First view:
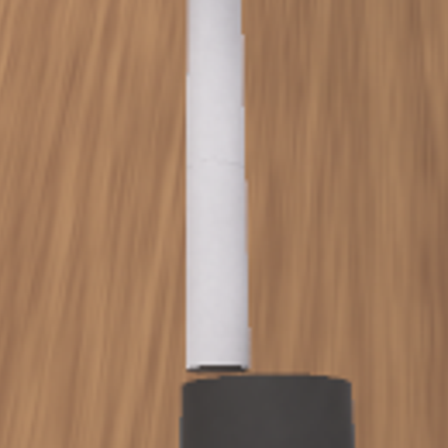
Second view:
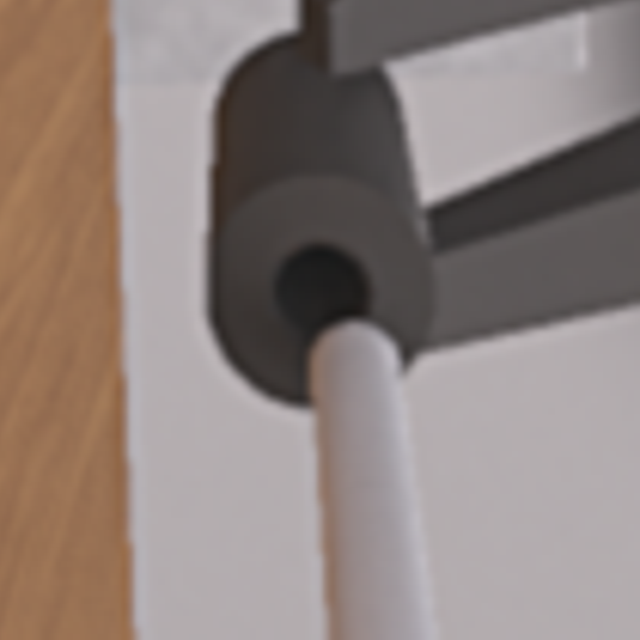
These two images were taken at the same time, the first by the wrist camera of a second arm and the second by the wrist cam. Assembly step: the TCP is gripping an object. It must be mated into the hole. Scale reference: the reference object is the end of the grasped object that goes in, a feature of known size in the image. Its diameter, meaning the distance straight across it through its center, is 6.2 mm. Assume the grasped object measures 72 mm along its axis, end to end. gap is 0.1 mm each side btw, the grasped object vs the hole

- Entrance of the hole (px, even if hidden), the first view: (265, 385)
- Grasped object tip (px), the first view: (217, 369)
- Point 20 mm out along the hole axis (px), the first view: (259, 174)
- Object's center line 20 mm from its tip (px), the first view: (215, 157)
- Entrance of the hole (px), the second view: (319, 293)
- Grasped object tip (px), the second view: (354, 368)
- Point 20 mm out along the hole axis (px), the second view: (331, 457)
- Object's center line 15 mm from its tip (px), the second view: (367, 496)
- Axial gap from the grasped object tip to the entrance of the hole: 1.1 mm
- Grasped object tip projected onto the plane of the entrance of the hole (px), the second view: (353, 359)
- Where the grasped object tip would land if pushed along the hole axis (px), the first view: (217, 383)
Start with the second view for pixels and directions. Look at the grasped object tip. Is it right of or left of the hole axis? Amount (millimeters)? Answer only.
2.0 mm right
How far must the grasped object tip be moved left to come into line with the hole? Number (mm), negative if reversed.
2.0
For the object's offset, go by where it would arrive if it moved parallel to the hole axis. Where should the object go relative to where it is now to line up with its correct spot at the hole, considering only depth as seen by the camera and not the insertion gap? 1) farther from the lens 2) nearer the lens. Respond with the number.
2
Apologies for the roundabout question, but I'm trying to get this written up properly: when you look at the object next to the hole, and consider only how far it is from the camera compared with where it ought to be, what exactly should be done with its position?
Move it closer to the camera
